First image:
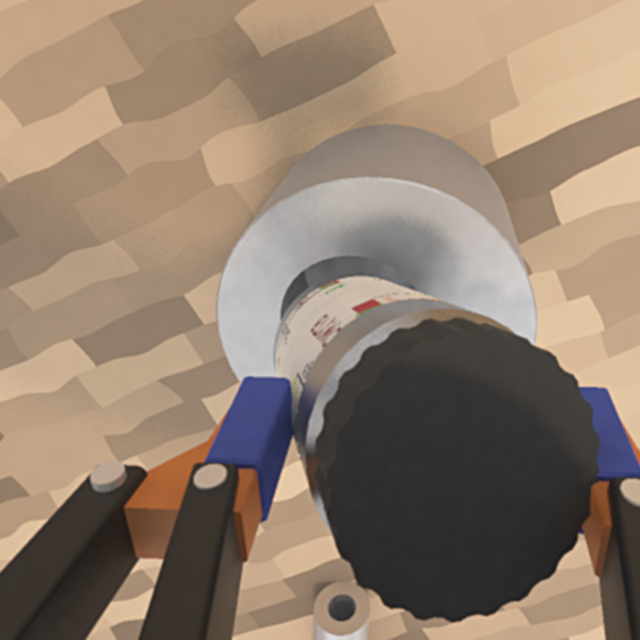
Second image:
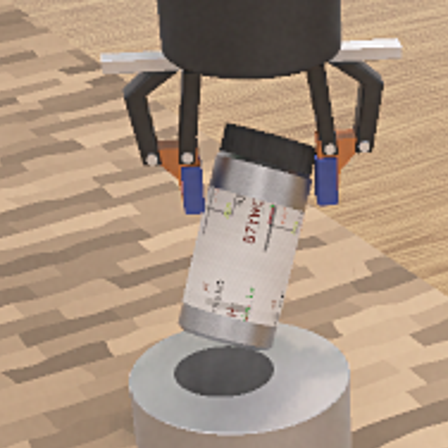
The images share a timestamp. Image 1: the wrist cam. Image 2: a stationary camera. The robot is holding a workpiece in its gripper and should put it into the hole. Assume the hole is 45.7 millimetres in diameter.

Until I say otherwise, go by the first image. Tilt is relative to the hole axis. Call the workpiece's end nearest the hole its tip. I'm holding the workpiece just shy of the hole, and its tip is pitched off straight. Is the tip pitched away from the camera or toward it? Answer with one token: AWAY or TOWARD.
AWAY

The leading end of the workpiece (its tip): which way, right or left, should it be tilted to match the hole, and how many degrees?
Right, 13.0°

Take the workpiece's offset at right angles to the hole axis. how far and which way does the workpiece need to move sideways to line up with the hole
1.0 mm left

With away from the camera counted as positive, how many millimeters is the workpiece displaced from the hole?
-1.0 mm
